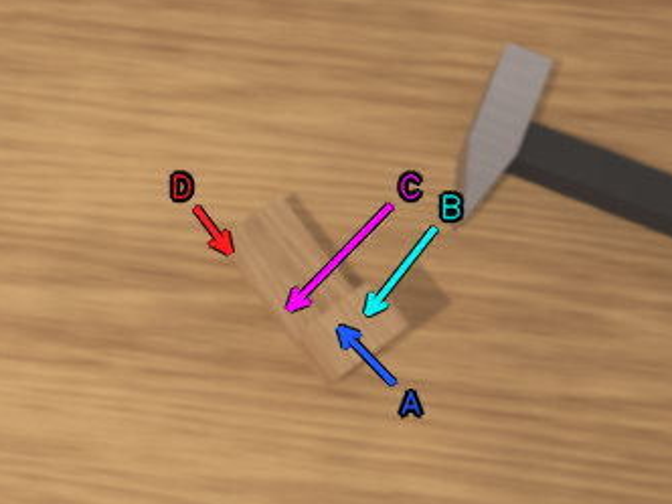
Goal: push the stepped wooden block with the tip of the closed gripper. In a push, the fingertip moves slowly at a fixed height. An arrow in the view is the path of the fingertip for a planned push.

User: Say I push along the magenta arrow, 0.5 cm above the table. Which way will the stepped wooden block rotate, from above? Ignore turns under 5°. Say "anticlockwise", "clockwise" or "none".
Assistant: anticlockwise
